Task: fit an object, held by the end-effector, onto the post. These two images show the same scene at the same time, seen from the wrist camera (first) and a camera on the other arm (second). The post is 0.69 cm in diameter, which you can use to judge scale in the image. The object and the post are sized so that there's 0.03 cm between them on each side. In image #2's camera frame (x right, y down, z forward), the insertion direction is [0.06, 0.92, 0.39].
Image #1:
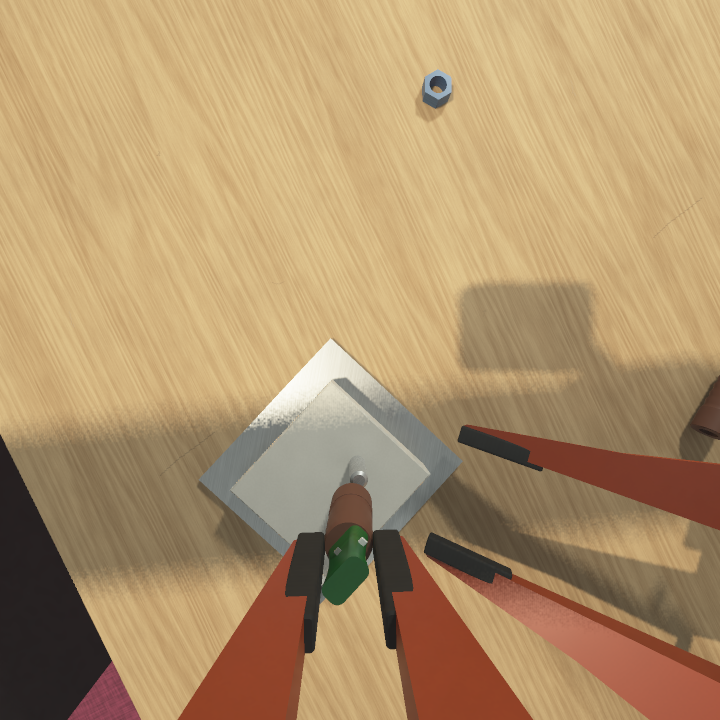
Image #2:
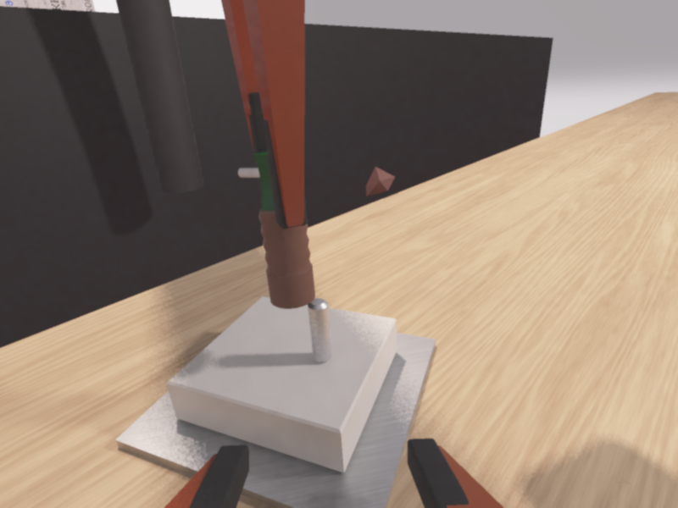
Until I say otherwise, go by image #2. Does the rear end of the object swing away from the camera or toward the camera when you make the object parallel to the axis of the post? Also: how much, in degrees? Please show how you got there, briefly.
If it were straight, the object would be seen about 60° from end-on
It's seen about 63° from end-on
Its rear end leans 63 - 60 = 3° away from the camera, so its leading end points toward the camera
=> 3° toward
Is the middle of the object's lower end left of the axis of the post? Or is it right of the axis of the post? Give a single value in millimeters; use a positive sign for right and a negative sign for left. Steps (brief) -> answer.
Leading end at (293, 298), post at (317, 301)
Gap along the axis ≈ 1.7 mm
Pushed straight on, it lands at (293, 302)
Its miss has a component of 24.0 px left
Scale that way ≈ 3.02 px/mm
Offset = 24.0 / 3.02 = 7.9 mm
=> -7.9
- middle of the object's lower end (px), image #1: (351, 503)
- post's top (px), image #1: (359, 480)
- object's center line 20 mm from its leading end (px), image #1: (349, 528)
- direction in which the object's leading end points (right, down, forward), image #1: [0.01, 0.01, 1.00]
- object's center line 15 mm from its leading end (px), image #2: (287, 256)
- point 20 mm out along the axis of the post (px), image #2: (312, 246)
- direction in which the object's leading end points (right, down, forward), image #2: [0.07, 0.93, 0.35]
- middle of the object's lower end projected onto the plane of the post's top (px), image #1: (351, 501)
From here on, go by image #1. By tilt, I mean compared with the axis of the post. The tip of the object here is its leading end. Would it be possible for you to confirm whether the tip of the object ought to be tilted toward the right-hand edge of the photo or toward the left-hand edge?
It ought to be tilted toward the left-hand edge.
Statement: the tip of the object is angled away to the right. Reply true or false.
true
